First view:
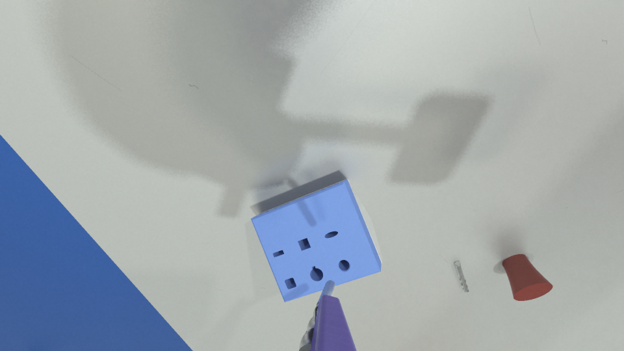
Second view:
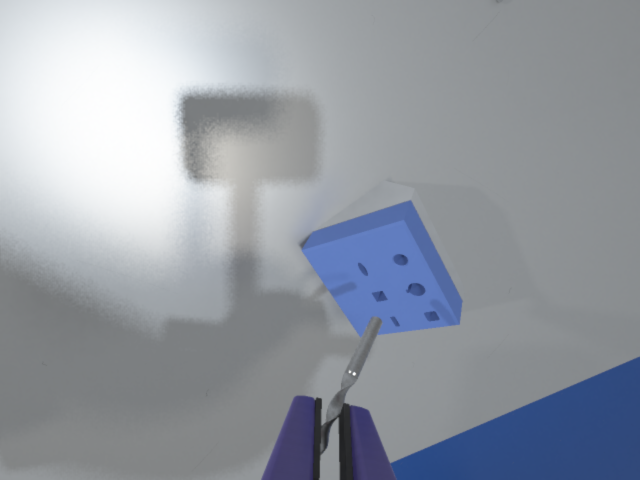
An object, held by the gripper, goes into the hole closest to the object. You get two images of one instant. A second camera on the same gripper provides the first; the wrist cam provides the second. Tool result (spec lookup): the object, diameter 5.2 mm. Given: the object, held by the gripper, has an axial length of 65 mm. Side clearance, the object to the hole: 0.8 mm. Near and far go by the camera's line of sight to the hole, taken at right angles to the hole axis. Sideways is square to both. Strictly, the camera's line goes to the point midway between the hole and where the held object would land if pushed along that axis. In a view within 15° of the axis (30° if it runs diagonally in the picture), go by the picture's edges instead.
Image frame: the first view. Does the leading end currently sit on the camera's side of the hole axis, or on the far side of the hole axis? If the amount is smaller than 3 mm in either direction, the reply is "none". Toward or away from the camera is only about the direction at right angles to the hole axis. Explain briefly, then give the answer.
The first view: leading end at (330, 284), hole at (343, 265)
The second view: leading end at (376, 320), hole at (400, 260)
Let g be the gap along the axis, d the offset away from the first view's camera, and s the offset to the right in the first view
s ≈ -2.7 mm
In the first view it looks 11.5 mm out along the axis: 0.35 g + 0.94 d + 0.02 s = 11.5
In the second view it looks 26.1 mm out along the axis: 0.65 g + 0.07 d - 0.76 s = 26.1
Solving: g = 37.2 mm, d = -1.5 mm
Final answer: none
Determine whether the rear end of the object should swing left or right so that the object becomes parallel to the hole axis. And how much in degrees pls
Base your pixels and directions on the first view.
Left, 1°
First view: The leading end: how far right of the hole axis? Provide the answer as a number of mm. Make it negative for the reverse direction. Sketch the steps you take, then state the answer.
Leading end at (330, 284), hole at (343, 265)
Gap along the axis ≈ 37.3 mm
Pushed straight in, it lands at (340, 261)
Its miss has a component of 4.5 px left
Scale that way ≈ 1.64 px/mm
Offset = 4.5 / 1.64 = 2.7 mm
Final answer: -2.7
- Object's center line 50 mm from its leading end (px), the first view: (314, 327)
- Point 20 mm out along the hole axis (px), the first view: (339, 277)
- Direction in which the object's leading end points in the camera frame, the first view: [0.18, 0.00, 0.98]
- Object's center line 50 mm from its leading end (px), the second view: (326, 427)
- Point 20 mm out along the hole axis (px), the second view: (391, 289)
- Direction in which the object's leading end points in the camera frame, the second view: [0.42, -0.54, 0.73]
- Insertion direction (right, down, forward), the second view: [0.34, -0.58, 0.74]
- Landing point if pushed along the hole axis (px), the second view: (395, 263)
